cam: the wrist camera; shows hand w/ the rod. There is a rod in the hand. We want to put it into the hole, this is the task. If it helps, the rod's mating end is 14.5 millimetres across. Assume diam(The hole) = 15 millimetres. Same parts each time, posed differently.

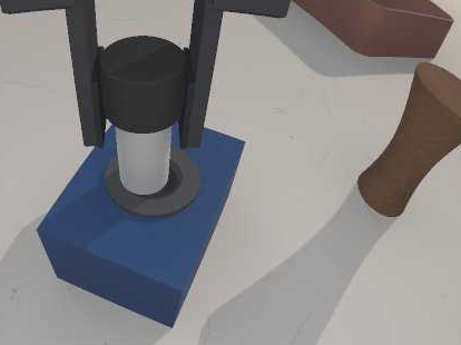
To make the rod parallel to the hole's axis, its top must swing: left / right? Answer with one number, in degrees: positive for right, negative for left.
1

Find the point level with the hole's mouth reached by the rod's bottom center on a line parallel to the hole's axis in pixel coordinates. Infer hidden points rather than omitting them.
(144, 176)

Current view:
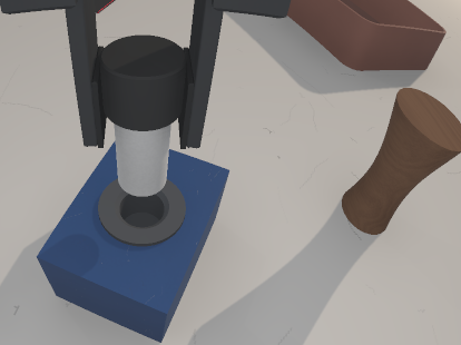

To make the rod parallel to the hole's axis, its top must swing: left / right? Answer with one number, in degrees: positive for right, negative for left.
0

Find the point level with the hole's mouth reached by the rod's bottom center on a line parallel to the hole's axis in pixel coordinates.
(141, 205)

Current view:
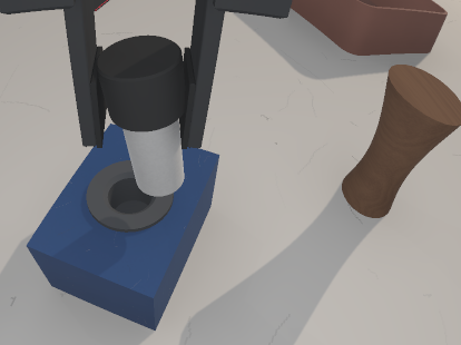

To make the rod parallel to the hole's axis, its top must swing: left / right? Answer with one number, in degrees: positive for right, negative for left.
6

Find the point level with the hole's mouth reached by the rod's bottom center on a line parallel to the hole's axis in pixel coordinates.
(160, 200)

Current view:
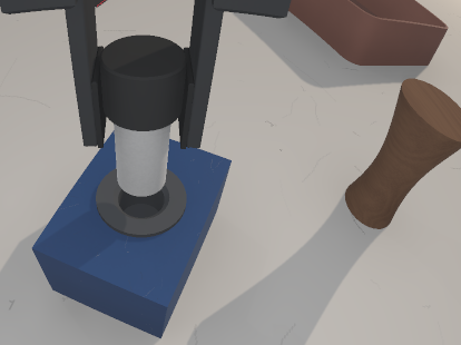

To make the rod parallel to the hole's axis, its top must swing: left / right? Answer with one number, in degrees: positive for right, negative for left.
0

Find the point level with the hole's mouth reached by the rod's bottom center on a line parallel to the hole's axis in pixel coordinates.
(141, 195)

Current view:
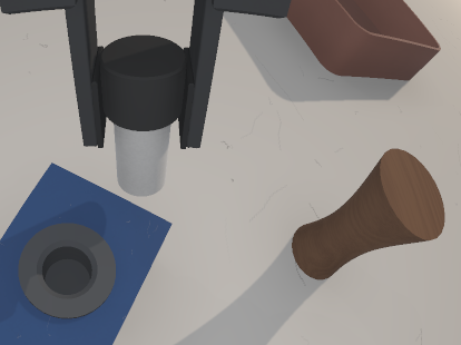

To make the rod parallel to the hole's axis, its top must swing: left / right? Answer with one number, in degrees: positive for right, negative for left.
11

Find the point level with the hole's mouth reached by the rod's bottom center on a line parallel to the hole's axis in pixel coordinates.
(135, 192)

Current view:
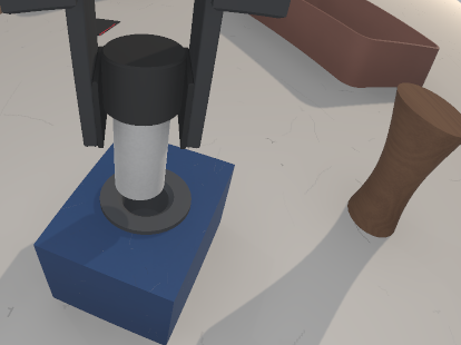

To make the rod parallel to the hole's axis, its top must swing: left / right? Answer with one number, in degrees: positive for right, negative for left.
-1

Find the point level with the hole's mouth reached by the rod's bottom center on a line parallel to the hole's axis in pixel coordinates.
(139, 201)

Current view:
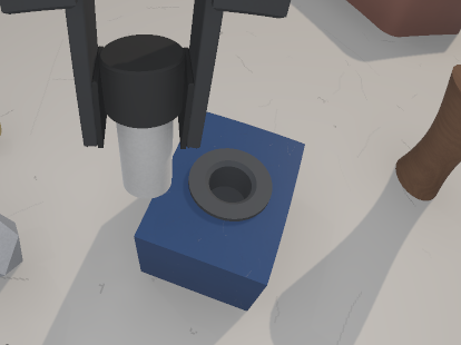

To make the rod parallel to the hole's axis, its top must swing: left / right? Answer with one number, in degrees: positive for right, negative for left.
0

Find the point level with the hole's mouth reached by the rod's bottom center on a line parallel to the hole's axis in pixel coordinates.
(149, 203)

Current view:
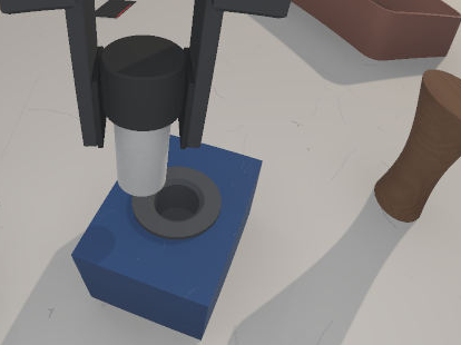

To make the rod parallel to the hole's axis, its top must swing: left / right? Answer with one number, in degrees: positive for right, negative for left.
-5

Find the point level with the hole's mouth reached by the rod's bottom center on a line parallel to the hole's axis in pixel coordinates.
(144, 201)
